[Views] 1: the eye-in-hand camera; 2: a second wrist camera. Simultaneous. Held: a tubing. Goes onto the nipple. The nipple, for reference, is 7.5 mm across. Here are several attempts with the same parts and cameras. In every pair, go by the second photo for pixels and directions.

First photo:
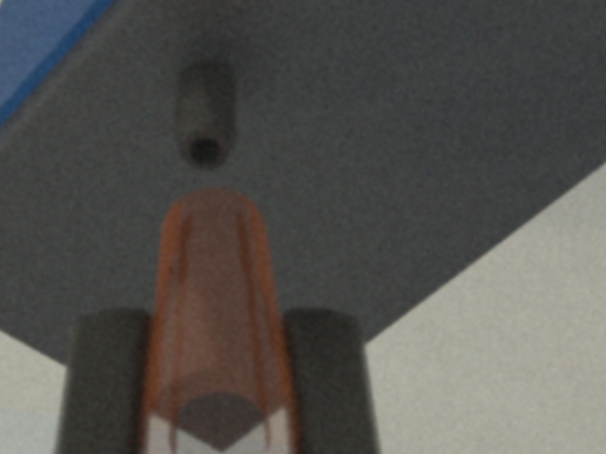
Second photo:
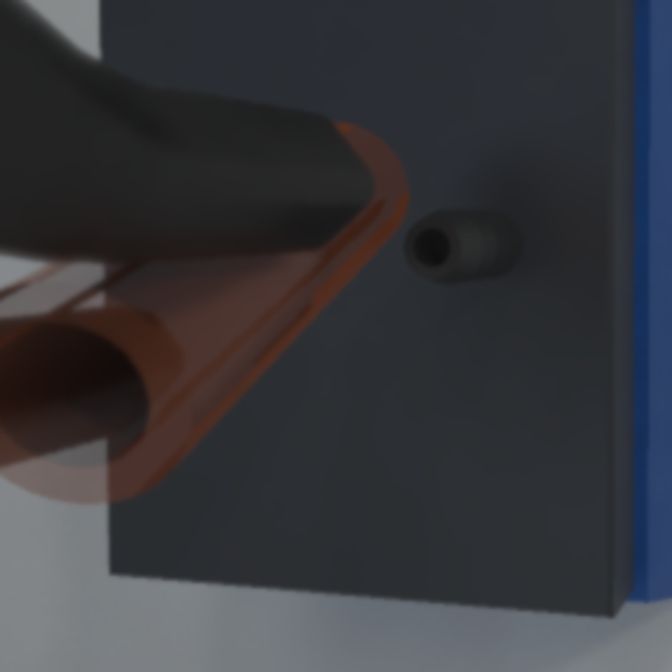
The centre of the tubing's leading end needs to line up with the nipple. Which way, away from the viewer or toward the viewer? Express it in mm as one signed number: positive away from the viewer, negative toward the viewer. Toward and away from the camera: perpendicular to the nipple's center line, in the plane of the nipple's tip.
-5.9

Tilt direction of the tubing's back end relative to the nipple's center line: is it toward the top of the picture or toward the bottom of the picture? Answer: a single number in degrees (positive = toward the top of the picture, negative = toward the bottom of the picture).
-16

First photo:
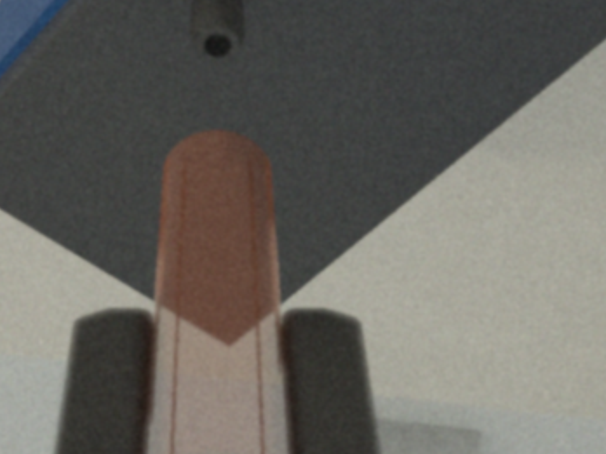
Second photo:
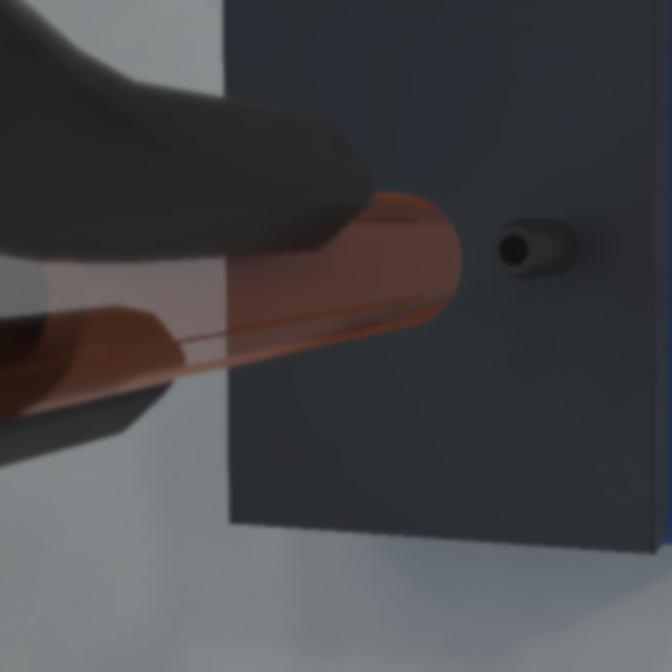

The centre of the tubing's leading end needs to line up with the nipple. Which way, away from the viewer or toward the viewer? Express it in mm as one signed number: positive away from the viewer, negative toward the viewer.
0.0

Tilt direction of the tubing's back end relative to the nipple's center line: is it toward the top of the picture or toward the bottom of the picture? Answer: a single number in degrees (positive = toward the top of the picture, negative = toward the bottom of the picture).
0
